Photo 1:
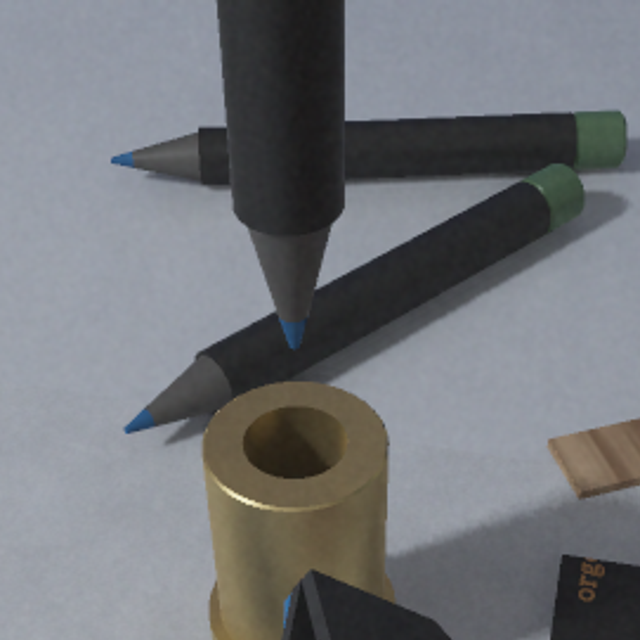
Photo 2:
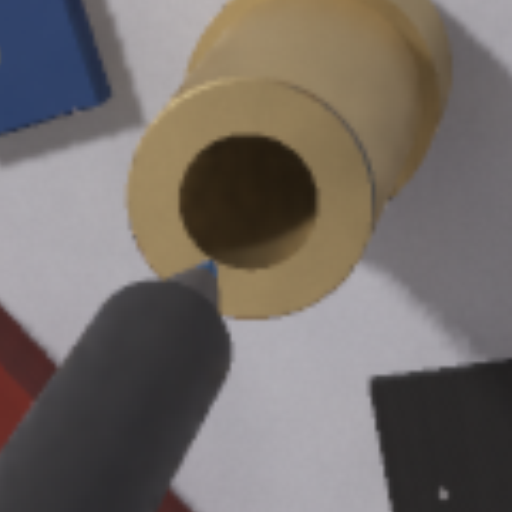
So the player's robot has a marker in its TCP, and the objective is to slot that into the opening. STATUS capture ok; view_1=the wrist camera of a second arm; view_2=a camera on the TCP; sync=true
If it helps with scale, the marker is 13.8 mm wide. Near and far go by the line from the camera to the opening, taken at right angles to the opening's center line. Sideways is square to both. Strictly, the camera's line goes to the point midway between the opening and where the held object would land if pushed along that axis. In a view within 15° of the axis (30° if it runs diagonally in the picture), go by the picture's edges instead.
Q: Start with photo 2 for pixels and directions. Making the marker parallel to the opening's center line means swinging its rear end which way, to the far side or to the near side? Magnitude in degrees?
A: 0°
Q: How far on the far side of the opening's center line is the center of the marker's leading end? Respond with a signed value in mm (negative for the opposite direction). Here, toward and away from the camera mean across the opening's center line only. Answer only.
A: 0.7
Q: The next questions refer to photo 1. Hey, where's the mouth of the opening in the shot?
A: (295,441)
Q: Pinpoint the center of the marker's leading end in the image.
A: (294,345)
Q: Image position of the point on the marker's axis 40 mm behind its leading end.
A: (283,64)
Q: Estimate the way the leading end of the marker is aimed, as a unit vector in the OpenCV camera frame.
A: [0.02, 0.66, 0.75]
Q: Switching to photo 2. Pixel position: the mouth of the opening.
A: (247,202)
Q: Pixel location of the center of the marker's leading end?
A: (209,266)
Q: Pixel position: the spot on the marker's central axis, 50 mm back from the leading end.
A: (83,473)
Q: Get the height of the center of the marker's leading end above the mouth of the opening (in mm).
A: 18.2 mm
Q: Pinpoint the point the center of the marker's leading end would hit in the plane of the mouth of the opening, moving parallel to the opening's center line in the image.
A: (245,208)
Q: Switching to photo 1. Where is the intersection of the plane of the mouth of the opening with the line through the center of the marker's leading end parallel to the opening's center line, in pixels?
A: (298,444)
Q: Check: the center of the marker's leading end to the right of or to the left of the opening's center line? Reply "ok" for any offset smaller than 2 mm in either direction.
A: ok
